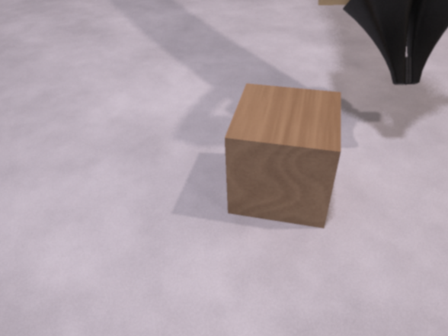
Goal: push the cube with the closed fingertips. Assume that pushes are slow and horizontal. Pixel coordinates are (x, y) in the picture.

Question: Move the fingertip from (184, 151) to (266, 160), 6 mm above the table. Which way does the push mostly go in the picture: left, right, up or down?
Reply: right

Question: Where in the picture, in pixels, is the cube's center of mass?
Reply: (283, 153)

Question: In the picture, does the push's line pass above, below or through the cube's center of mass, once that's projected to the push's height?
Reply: Above it

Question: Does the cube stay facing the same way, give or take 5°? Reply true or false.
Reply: false
